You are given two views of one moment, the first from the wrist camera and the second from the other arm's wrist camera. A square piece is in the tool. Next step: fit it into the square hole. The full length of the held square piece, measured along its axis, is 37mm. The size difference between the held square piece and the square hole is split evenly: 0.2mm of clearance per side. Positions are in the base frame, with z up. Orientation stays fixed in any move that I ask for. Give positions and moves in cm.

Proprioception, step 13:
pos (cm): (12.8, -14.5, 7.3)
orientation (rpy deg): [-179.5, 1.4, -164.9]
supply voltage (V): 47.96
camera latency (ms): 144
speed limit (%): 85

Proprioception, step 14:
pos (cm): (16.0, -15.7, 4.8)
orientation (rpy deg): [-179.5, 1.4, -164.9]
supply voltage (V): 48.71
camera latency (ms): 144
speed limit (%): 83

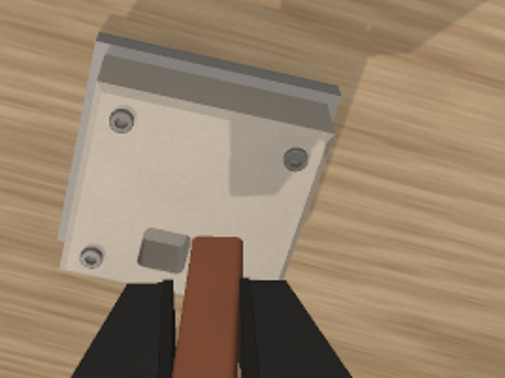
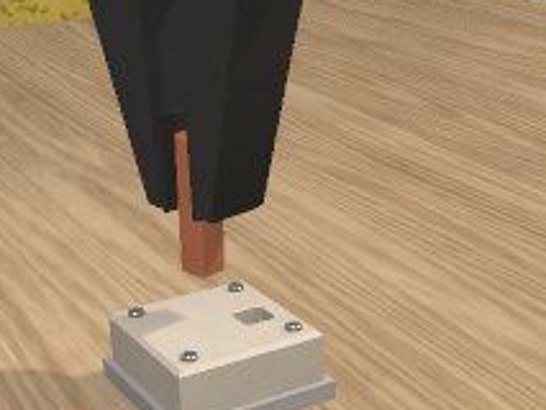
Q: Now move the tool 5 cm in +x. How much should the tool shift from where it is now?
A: (5.0, 0.0, 0.0)
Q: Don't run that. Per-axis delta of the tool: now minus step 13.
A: (3.2, -1.2, -2.5)
